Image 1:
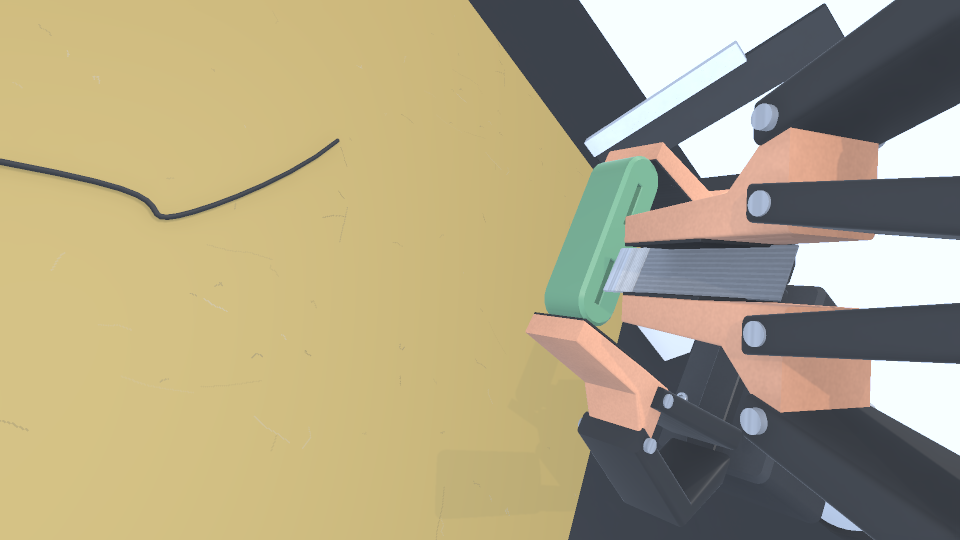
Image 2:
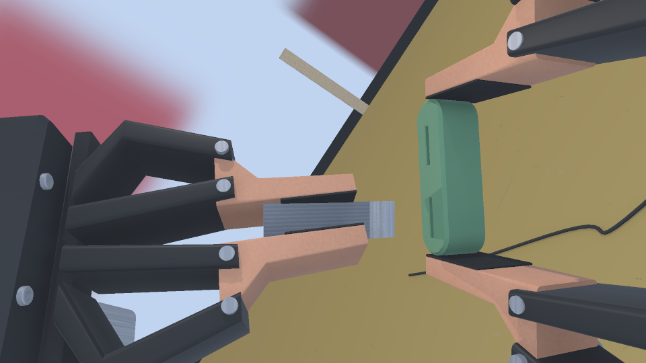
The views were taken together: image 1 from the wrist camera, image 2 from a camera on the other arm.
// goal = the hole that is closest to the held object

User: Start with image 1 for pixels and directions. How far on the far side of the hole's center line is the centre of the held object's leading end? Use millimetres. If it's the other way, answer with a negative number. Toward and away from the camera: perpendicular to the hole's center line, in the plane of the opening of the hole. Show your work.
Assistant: Image 1: tip at (613, 269), hole at (605, 281)
Image 2: tip at (394, 219), hole at (430, 217)
Let g be the gap along the axis, d the offset away from image 1's camera, and s the offset downward in image 1
s ≈ -3.4 mm
In image 1 it looks 2.0 mm out along the axis: 0.72 g + 0.69 d + 0.01 s = 2.0
In image 2 it looks 13.0 mm out along the axis: 0.83 g - 0.51 d - 0.23 s = 13.0
Solving: g = 10.1 mm, d = -7.6 mm
Answer: -7.6
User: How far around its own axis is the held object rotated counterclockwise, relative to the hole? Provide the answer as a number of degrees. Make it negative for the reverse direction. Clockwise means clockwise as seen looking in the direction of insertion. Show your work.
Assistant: Across its tip, its midline runs from (603, 290) to (622, 249)
Matched to the hole, that would run from (605, 291) to (620, 248)
So it's rolled about 4° clockwise
Answer: -4
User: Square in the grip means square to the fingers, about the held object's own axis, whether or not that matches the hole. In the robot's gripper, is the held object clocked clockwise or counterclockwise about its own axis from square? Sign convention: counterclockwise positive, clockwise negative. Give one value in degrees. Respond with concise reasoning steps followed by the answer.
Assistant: Across its tip, its midline runs from (603, 290) to (622, 249)
Square in the fingers, that would run from (612, 294) to (614, 245)
So it's rolled about 29° clockwise
Answer: -29
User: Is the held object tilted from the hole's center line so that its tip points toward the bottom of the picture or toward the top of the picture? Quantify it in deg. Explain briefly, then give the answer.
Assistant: Tip at (613, 269)
30 mm back along its center line: (711, 271)
If it were straight, that would be at (711, 271)
The difference has a component of 0.0 px toward the bottom of the picture
At about 4.38 px/mm, that's 0.0 / 4.38 = 0.0 mm
Its rear end leans asin(0.0 / 30) = 0° that way
Answer: 0°
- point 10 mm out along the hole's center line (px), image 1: (631, 282)
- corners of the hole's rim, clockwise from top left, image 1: (611, 259), (614, 261), (599, 304), (595, 302)
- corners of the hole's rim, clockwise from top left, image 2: (428, 198), (431, 197), (433, 237), (430, 237)
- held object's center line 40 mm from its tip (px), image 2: (287, 222)
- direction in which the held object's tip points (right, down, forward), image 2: [0.94, 0.00, 0.33]
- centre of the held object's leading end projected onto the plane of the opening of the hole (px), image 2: (417, 218)
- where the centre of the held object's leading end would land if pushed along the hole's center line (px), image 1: (586, 269)
